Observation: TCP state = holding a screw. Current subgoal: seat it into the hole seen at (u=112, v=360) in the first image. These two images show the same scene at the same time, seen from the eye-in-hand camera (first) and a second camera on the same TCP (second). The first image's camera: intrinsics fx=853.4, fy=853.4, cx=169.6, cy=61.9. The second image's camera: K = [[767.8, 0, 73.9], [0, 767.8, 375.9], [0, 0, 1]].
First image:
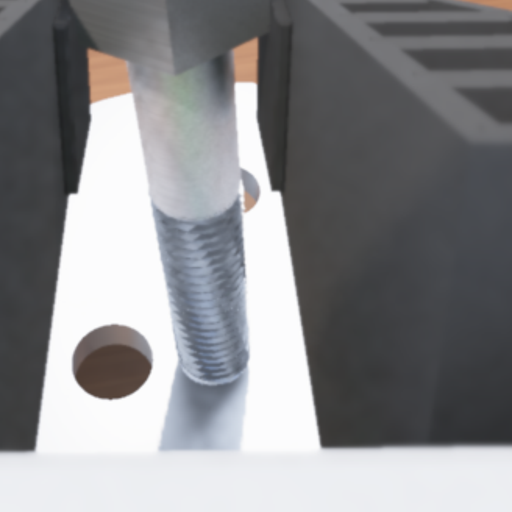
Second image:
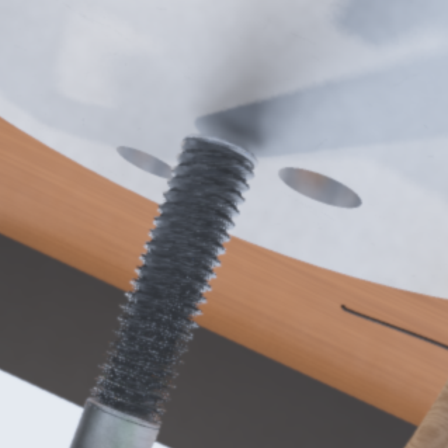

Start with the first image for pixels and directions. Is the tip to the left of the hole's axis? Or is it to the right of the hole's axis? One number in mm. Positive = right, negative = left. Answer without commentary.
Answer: 16.0
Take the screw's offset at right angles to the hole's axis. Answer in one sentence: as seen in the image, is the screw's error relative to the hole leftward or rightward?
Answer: Its error is rightward.
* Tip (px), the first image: [214, 351]
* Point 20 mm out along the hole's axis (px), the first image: [104, 288]
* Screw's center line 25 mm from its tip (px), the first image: [203, 258]
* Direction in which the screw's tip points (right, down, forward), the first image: [0.09, 0.74, 0.67]
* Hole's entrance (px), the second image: [319, 188]
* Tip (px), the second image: [221, 149]
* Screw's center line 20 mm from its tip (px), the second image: [173, 279]
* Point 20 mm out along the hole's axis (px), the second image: [261, 310]
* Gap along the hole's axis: 1.7 mm
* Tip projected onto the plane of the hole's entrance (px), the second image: [226, 139]
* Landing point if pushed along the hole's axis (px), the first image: [213, 357]
